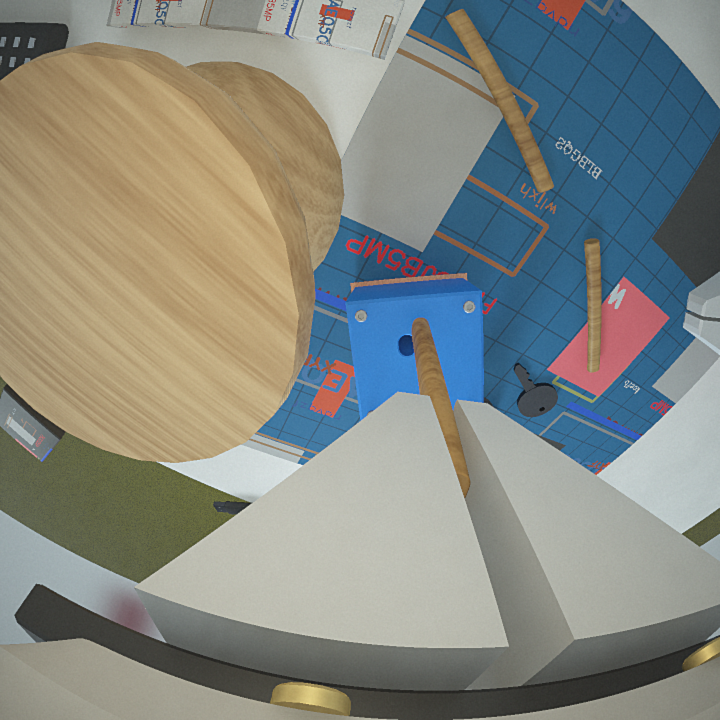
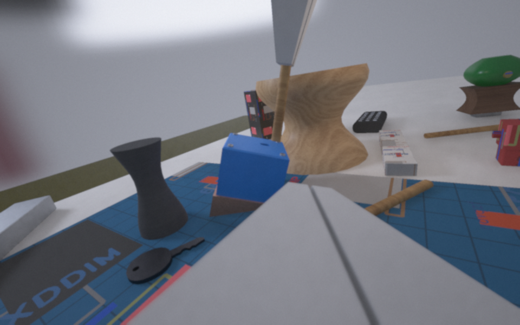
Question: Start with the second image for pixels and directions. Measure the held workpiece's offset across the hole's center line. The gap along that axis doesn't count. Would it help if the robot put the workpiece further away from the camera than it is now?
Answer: Yes
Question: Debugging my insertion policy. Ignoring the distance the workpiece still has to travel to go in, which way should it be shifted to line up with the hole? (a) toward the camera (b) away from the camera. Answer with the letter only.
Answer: b
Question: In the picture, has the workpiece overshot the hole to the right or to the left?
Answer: It has overshot to the right.
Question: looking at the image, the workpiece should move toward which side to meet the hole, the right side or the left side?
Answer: the left side
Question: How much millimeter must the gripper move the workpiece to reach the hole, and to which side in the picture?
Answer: 8.7 mm to the left
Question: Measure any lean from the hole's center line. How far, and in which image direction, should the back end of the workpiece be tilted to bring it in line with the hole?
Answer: 4° to the right
